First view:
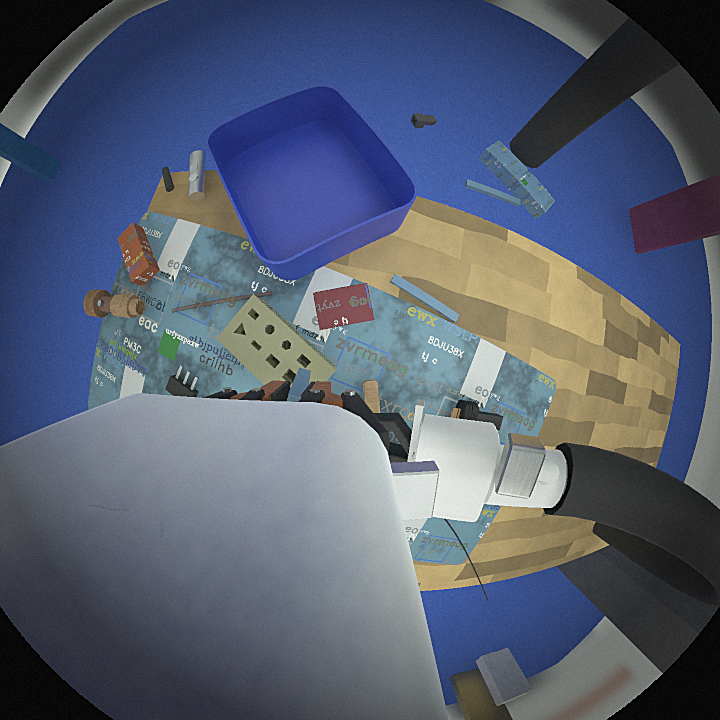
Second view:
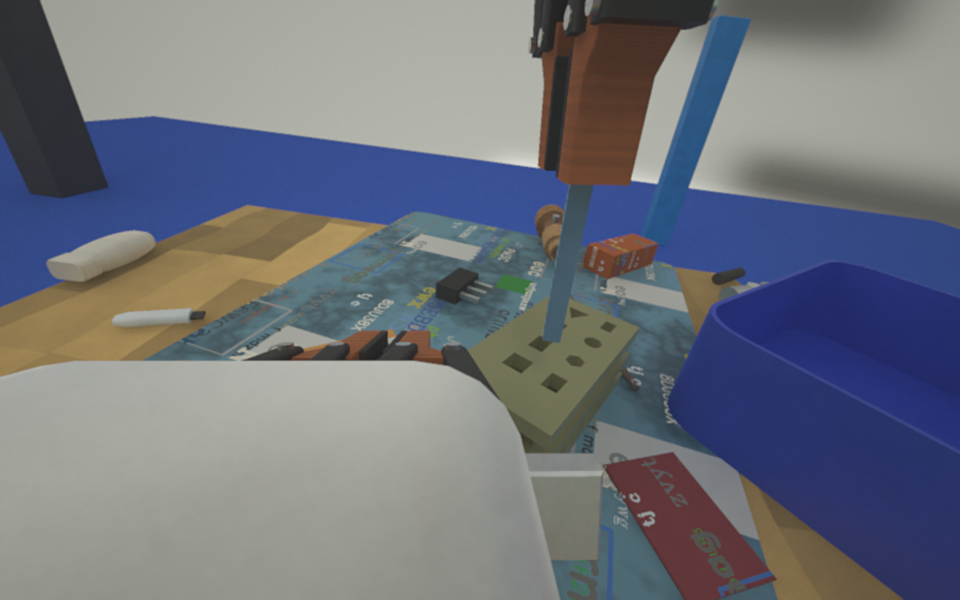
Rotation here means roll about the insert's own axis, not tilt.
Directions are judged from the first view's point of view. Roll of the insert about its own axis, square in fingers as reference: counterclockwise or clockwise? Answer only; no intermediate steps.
Clockwise
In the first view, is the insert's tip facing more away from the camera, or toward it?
Away
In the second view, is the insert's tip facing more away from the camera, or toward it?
Away
